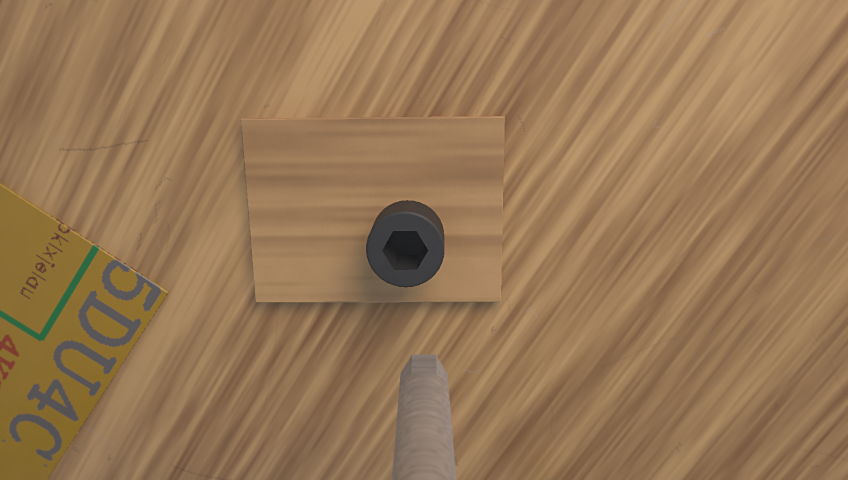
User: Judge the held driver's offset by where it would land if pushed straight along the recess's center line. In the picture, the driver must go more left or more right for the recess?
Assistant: More left
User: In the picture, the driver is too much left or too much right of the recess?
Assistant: Too much right
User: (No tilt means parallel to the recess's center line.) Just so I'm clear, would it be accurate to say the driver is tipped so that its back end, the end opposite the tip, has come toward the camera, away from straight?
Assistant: Yes
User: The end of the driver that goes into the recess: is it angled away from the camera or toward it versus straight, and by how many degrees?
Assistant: Away from the camera, 2°
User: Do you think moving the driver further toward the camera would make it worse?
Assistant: No
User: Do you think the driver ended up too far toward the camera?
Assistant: No
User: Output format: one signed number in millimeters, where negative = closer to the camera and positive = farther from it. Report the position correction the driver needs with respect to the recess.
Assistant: -21
